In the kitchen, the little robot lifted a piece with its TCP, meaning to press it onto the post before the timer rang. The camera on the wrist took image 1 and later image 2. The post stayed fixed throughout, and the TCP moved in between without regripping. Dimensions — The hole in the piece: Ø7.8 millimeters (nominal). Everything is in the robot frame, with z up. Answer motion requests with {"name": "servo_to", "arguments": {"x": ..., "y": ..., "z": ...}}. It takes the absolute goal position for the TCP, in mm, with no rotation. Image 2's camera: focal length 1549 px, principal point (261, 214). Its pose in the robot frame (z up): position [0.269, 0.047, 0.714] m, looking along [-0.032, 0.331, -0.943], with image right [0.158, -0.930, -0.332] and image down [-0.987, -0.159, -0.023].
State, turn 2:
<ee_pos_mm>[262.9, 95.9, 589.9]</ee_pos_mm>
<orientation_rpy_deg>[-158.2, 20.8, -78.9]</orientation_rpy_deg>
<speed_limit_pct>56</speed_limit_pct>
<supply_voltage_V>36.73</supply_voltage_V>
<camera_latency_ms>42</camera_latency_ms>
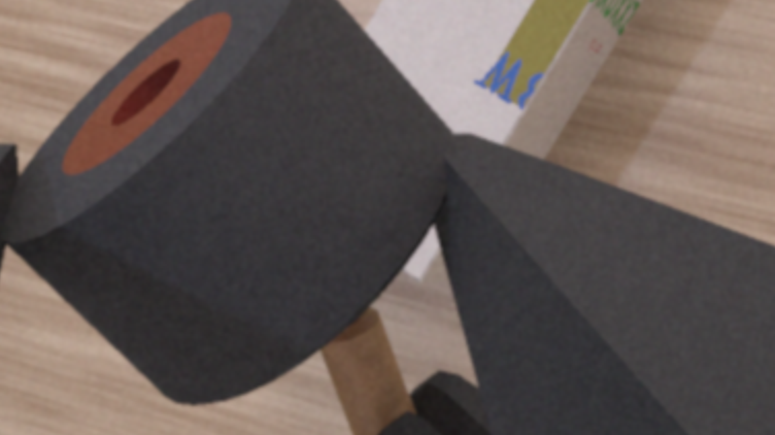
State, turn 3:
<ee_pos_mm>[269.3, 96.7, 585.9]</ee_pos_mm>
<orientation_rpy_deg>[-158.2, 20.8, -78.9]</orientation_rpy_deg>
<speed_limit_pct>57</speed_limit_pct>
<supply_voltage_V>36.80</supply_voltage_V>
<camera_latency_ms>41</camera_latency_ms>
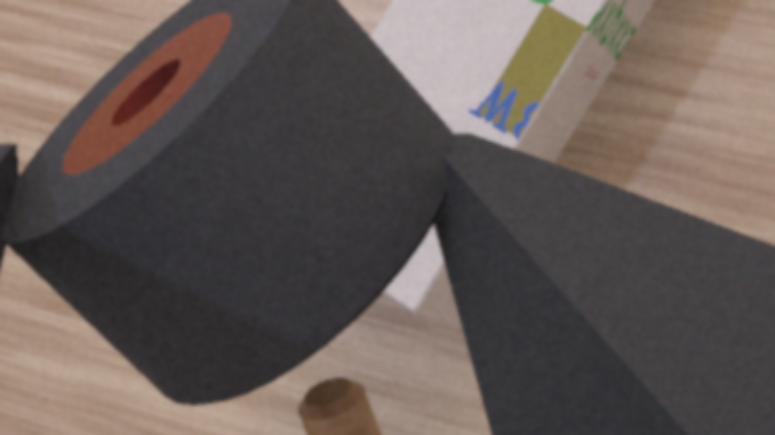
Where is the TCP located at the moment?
[269.3, 96.7, 585.9]
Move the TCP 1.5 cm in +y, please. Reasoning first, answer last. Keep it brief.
Now at [269.3, 96.7, 585.9]
Move by [0.0, 15.0, 0.0]
x: 269.3 + 0.0 = 269.3
y: 96.7 + 15.0 = 111.7
z: 585.9 + 0.0 = 585.9
So: {"name": "servo_to", "arguments": {"x": 269.3, "y": 111.7, "z": 585.9}}
